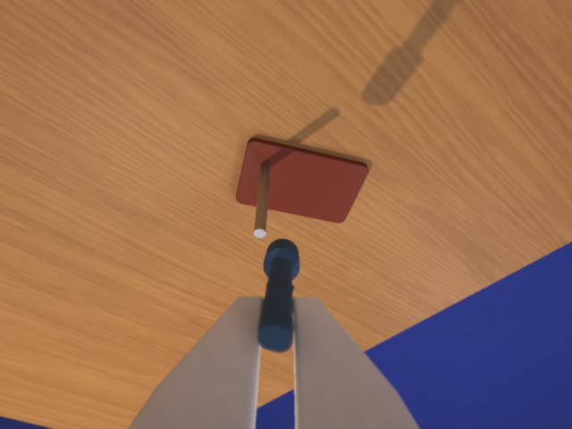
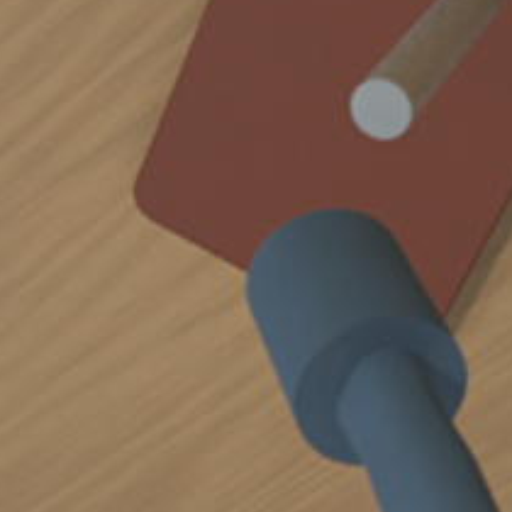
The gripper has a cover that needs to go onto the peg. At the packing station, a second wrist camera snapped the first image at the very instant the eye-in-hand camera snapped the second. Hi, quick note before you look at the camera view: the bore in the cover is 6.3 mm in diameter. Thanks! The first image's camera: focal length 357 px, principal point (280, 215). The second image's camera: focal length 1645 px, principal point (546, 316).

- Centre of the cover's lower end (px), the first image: (282, 254)
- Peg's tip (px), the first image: (259, 233)
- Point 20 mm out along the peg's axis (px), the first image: (257, 264)
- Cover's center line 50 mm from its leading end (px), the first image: (279, 292)
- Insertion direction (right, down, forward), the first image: [0.01, -0.65, 0.76]
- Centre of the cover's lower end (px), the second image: (325, 278)
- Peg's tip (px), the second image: (381, 109)
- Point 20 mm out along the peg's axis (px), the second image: (315, 187)
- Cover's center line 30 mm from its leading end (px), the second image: (420, 470)
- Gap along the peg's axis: 14.9 mm
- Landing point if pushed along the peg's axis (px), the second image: (372, 215)
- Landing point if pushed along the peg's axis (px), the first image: (282, 232)
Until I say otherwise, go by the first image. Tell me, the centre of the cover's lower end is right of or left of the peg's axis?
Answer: Right
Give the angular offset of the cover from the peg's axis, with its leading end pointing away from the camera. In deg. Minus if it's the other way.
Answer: 32
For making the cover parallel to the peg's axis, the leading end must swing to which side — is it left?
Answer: Yes
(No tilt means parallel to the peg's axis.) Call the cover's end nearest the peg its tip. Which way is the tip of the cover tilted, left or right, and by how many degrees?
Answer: Right, 2 degrees
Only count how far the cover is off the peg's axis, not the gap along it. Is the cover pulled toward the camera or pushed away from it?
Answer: pulled
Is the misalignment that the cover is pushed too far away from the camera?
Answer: No
